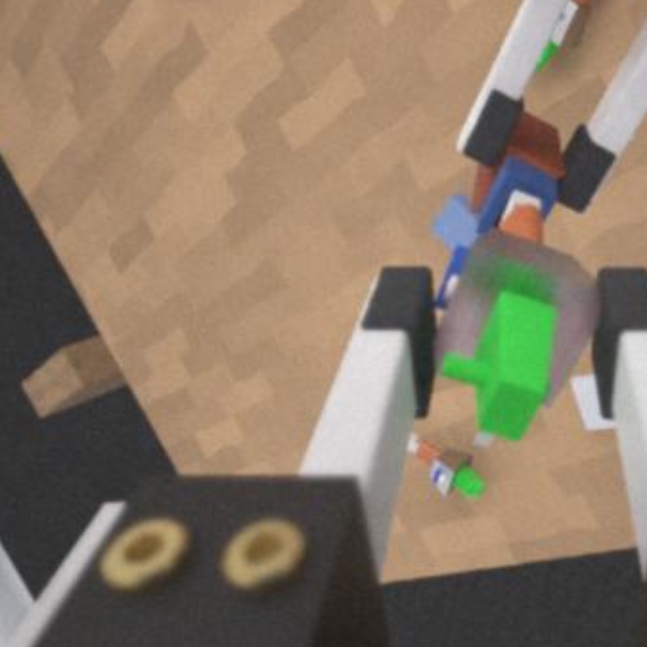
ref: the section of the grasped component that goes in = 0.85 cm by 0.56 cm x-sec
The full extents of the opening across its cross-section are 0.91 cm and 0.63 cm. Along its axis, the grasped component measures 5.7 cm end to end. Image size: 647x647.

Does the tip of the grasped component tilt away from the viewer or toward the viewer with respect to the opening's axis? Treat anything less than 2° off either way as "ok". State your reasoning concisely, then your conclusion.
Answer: If it were straight, the grasped component would be seen about 24° from end-on
It's seen about 24° from end-on
Its tail end leans 24 - 24 = 0°
Answer: ok
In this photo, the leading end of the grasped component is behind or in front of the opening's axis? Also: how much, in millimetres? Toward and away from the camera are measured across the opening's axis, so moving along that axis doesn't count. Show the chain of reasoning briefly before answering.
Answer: Tip at [519, 213], opening at [516, 215]
Gap along the axis ≈ 2.1 mm
Pushed straight in, it lands at [519, 209]
Its miss has a component of 6.8 px toward the viewer
Scale that way ≈ 4.65 px/mm
Offset = 6.8 / 4.65 = 1.5 mm
Answer: 1.5 mm in front
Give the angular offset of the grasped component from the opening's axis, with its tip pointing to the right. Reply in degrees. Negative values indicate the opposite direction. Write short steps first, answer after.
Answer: Tip at [519, 213]
50 mm back along its center line: [512, 374]
If it were straight, that would be at [518, 371]
The difference has a component of 5.9 px to the left
At about 7.72 px/mm, that's 5.9 / 7.72 = 0.8 mm
Its tail end leans asin(0.8 / 50) = 1° that way, so its tip points to the right
Answer: 1
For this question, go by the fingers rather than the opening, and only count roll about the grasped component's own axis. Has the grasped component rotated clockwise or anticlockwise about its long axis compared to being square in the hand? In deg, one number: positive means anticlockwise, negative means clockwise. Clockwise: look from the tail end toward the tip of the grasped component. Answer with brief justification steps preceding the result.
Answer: Across its tip, its midline runs from [507, 208] to [532, 218]
Square in the fingers, that would run from [506, 213] to [533, 213]
So it's rolled about 21° clockwise
Answer: -21
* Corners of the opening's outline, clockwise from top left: [513, 189], [541, 203], [519, 240], [492, 227]
